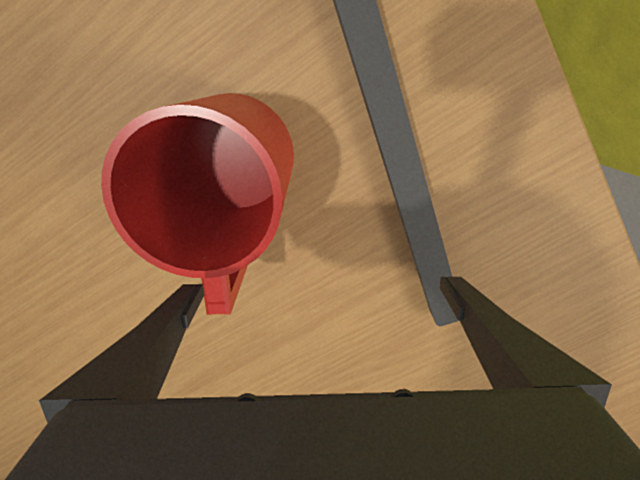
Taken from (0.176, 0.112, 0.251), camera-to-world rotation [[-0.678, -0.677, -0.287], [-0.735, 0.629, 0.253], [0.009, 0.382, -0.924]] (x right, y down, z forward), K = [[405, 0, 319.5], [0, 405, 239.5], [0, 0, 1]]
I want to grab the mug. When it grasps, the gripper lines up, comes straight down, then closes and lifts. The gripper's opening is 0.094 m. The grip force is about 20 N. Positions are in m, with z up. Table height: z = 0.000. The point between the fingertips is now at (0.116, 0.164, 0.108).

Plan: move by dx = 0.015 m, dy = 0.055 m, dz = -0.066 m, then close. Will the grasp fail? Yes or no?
No

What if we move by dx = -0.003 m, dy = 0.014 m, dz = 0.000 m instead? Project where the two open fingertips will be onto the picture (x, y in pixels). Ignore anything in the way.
(187, 314) and (417, 308)

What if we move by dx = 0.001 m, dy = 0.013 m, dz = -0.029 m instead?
(198, 274) and (397, 268)

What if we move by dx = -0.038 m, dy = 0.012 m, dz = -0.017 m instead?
(258, 338) and (457, 332)

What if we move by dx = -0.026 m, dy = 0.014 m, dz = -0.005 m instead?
(230, 341) and (445, 335)

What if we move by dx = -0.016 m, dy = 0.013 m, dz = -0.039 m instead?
(230, 285) and (415, 280)

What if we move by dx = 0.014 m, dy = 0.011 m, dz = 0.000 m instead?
(158, 283) and (395, 276)

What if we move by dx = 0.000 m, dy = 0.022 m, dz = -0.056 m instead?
(203, 262) and (377, 257)

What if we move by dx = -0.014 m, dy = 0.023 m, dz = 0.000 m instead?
(193, 343) and (415, 337)
